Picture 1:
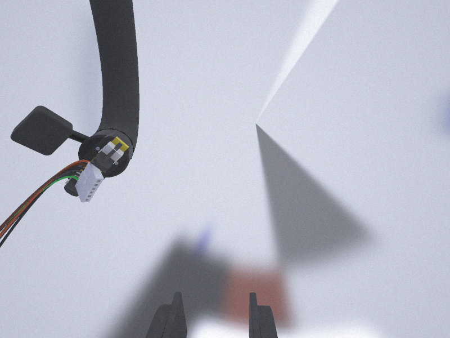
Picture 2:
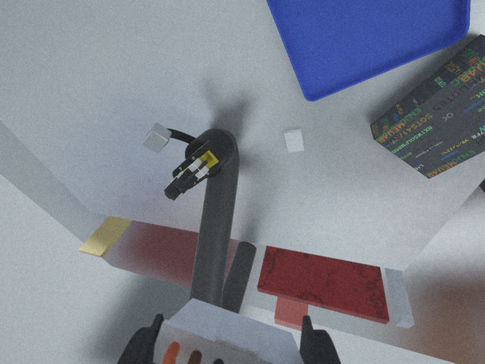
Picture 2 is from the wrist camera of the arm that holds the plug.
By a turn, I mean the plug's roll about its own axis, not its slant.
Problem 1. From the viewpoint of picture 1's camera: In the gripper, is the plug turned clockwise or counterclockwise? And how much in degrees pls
counterclockwise, 16.7 degrees

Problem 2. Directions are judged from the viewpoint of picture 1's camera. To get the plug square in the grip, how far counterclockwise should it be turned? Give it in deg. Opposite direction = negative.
-16.7

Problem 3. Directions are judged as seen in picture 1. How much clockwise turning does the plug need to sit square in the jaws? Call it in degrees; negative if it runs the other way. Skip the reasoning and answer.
16.7

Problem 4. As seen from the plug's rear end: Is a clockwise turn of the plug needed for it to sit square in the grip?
no
